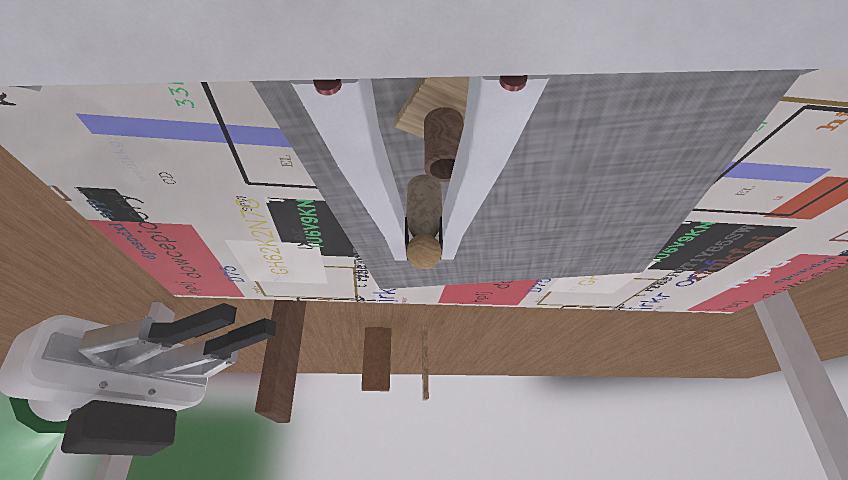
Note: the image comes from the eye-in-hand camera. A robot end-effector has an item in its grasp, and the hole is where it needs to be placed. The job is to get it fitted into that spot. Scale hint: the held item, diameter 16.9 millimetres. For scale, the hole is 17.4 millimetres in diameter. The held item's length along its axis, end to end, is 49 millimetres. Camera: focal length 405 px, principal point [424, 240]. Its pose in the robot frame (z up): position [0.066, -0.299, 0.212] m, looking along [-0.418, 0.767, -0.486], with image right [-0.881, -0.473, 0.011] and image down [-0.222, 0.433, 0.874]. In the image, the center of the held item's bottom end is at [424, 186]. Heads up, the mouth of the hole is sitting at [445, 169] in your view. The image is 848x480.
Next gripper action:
Tilt the item's rear end 11° to the far side, pivoting on its leading end. Shift the item 11 mm right and 8 mm to the far side. Then guide it straight in.

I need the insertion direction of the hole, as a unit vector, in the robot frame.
[0.00, 0.00, -1.00]

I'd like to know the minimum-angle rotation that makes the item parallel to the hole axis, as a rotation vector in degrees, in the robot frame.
[-9, -6, 0]

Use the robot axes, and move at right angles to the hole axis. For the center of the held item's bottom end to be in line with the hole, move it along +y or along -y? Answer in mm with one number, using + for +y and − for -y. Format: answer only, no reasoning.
1

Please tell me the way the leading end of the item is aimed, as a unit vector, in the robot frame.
[-0.11, 0.16, -0.98]

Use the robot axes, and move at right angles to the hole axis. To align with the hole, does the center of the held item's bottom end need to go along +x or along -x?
-x
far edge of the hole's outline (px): [445, 179]
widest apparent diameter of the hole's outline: 33 px
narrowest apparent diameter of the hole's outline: 21 px
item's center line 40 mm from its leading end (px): [424, 249]
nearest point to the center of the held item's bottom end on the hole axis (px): [447, 195]
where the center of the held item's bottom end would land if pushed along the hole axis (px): [424, 160]
